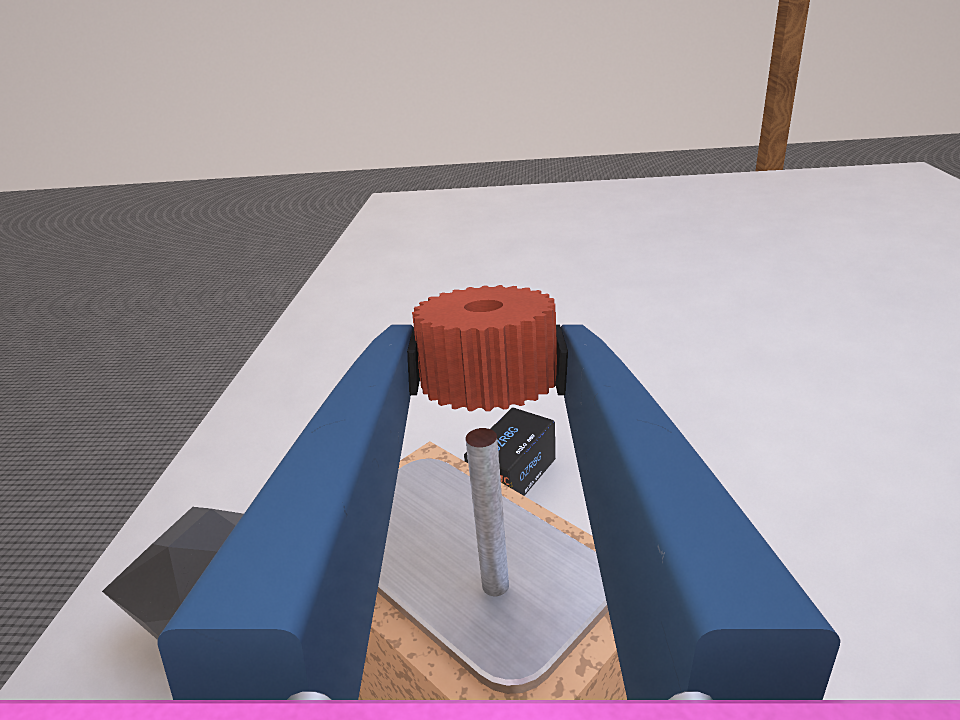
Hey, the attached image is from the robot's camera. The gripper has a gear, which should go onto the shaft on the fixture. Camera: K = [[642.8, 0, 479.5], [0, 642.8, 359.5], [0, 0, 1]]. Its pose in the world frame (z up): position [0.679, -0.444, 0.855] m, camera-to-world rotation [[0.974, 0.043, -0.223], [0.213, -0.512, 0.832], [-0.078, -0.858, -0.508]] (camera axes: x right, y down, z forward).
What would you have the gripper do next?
Swing the gear's tail end 8° toward the camera, pivoting on its lower end. Move the gear 3.2 mm left and 11.0 mm toward the camera. Then slide it straight on.
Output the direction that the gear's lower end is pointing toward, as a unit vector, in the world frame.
[0.02, -0.14, -0.99]
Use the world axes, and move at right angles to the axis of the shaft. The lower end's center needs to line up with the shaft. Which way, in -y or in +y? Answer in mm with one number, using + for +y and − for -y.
-11.5
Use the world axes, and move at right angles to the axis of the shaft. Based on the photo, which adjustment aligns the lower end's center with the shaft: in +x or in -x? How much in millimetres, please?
-x, 0.2 mm
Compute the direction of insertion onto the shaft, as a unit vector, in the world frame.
[0.00, 0.00, -1.00]
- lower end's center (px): x=489, y=379
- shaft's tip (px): x=481, y=437
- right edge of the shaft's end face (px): x=497, y=436
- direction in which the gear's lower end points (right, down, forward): [0.07, 0.92, 0.39]
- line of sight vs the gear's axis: 65°
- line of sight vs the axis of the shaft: 53°
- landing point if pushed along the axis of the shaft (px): x=491, y=410
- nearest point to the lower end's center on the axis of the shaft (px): x=478, y=406
